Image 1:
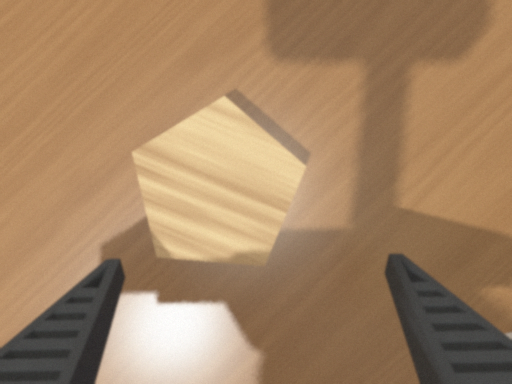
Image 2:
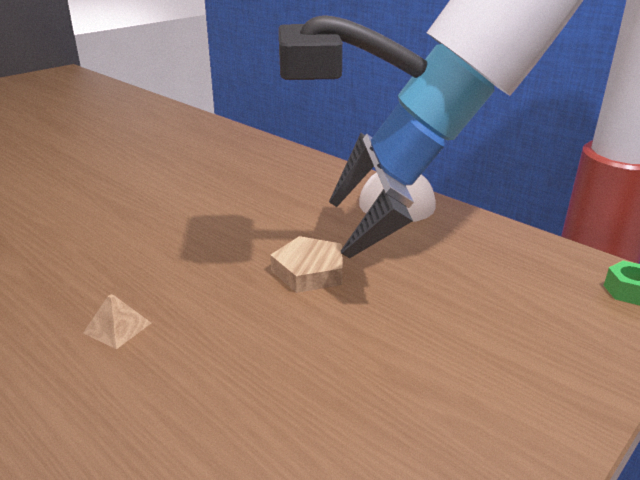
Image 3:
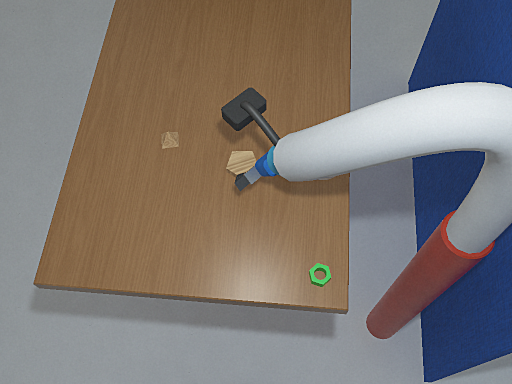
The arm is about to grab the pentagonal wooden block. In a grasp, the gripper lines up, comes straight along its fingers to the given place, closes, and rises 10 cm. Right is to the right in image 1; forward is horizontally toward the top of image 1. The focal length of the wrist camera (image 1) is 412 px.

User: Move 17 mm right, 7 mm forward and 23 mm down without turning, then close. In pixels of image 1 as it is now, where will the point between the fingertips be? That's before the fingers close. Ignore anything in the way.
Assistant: (303, 235)

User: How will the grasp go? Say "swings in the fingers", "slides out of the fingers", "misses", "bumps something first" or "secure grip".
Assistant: bumps something first

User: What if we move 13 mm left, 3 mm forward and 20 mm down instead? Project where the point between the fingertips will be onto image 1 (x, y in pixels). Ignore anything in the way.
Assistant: (217, 246)

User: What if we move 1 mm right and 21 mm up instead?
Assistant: (258, 281)

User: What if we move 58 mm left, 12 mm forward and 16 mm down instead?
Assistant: (82, 222)
